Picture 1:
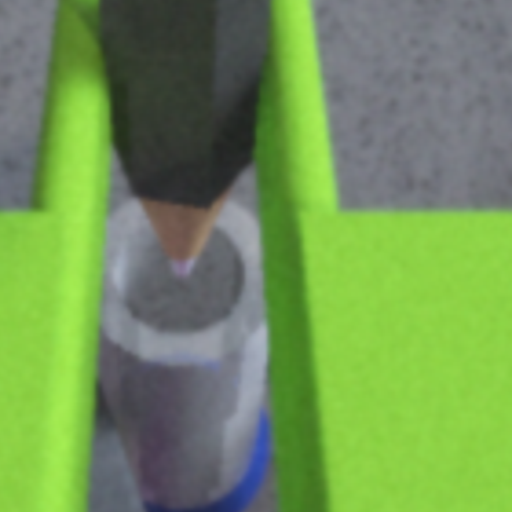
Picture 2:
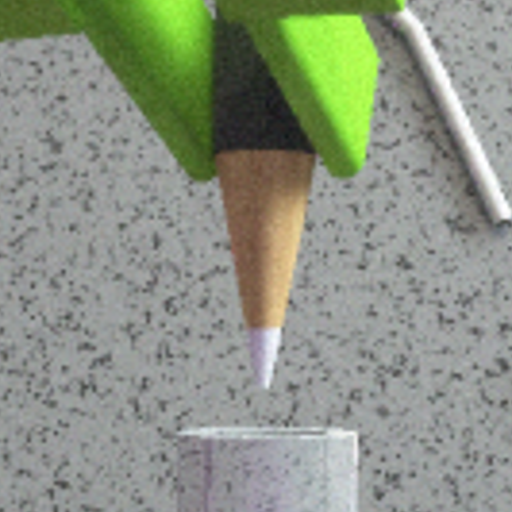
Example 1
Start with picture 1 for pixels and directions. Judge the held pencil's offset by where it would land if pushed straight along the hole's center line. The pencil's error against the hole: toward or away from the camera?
Toward
